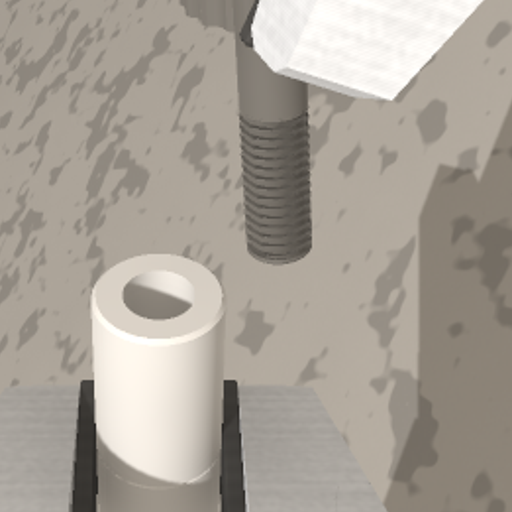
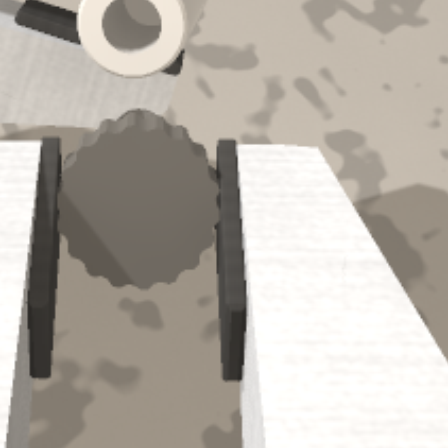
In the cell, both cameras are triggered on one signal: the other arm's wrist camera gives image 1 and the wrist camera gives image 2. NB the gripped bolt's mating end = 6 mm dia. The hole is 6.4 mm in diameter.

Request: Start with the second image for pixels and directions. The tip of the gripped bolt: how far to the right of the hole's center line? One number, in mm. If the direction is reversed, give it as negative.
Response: 1.0

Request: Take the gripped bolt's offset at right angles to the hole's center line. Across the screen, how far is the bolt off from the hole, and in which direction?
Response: 1.0 mm to the right

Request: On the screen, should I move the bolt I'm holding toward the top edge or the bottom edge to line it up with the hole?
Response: top

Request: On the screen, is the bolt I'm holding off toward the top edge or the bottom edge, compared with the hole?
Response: bottom

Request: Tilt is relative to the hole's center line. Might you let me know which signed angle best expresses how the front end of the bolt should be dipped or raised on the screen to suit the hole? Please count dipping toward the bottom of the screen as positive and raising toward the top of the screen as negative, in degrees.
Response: -2°
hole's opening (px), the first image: (158, 294)
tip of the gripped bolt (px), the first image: (279, 247)
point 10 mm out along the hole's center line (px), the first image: (158, 203)
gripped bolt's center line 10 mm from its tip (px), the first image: (275, 149)
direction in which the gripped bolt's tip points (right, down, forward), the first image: [0.08, 0.86, 0.50]
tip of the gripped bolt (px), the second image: (138, 135)
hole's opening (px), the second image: (131, 24)
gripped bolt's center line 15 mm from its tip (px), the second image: (138, 168)
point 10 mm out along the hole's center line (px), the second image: (118, 42)
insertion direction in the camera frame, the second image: [0.14, -0.10, 0.99]
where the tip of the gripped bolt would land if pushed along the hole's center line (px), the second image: (140, 131)
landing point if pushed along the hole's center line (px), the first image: (278, 261)

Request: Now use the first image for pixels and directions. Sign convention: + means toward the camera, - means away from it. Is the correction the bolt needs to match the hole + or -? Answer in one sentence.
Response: The correction is +.

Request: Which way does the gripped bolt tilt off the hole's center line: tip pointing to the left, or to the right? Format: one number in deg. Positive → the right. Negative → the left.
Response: 5

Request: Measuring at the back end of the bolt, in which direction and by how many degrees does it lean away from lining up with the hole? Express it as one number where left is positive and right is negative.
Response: +5°
